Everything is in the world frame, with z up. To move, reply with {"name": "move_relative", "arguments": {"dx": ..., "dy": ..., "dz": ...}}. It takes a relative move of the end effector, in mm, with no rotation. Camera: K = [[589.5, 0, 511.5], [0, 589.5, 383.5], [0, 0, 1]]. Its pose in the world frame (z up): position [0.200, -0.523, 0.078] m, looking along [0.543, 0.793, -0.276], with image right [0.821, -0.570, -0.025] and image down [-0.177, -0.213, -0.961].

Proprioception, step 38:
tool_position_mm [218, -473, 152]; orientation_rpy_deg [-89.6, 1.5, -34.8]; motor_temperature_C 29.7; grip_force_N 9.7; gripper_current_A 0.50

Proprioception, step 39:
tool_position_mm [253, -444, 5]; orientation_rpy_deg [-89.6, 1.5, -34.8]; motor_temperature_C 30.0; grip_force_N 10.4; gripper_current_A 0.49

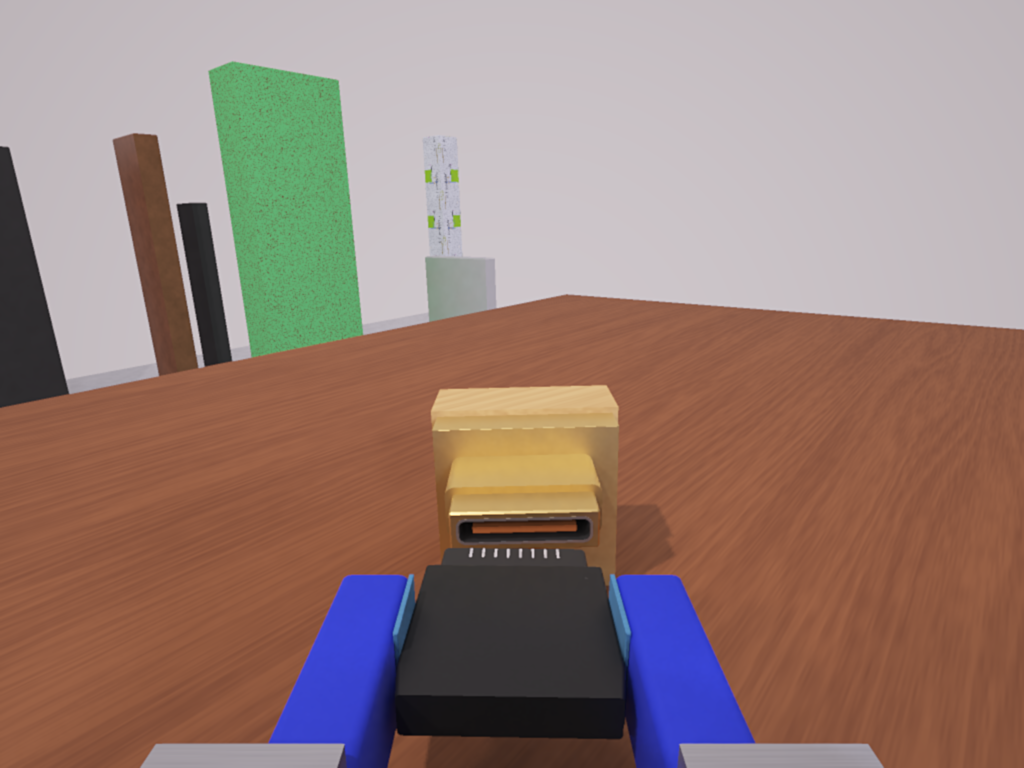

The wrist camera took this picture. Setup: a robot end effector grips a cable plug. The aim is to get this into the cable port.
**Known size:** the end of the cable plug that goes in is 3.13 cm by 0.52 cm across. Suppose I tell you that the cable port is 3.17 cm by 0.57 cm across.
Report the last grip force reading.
10.4 N

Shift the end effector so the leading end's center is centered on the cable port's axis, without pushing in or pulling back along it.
{"name": "move_relative", "arguments": {"dx": 2, "dy": -1, "dz": 0}}

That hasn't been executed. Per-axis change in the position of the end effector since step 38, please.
[35, 29, -147]

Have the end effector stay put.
{"name": "move_relative", "arguments": {"dx": 0, "dy": 0, "dz": 0}}
